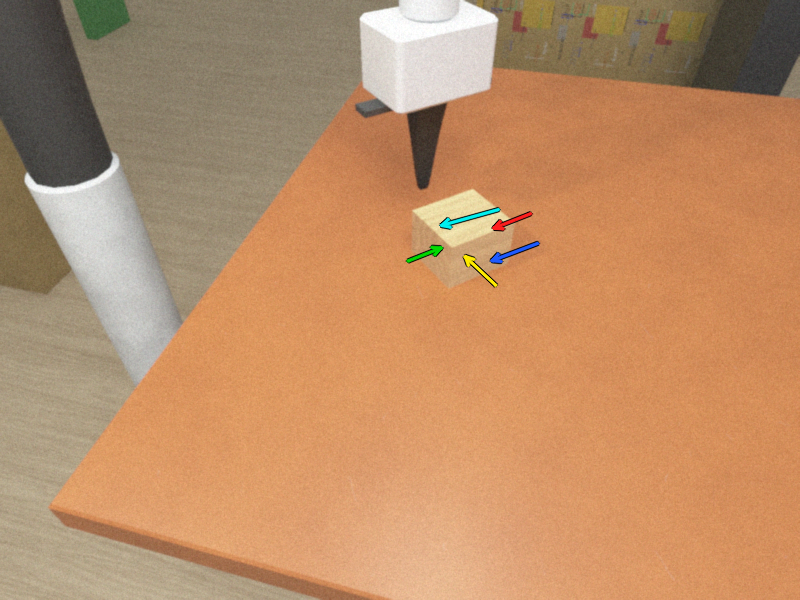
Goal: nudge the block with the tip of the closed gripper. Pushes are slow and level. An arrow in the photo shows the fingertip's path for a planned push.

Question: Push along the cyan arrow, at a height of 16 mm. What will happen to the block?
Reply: It slides, and turns counterclockwise by about 40° (seen from above).
